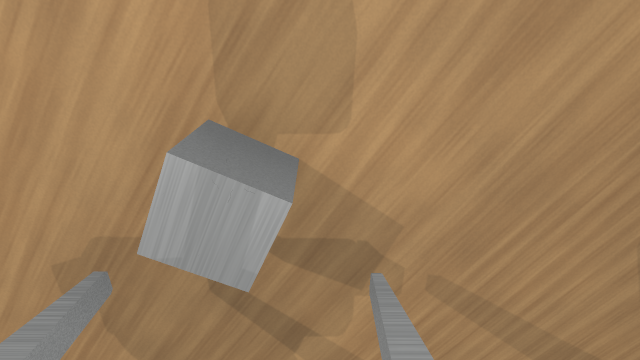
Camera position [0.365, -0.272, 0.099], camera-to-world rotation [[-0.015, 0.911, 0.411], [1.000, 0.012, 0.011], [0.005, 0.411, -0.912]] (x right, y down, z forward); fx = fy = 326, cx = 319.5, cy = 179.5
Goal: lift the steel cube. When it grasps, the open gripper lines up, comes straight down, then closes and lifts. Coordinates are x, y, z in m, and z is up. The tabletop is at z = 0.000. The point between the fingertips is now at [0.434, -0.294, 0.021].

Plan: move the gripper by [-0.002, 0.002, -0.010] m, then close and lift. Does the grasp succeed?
No

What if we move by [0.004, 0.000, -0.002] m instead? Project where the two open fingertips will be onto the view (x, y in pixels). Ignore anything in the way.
[117, 286] and [368, 288]

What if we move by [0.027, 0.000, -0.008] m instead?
[141, 324] and [361, 325]

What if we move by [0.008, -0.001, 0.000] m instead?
[111, 299] and [363, 300]
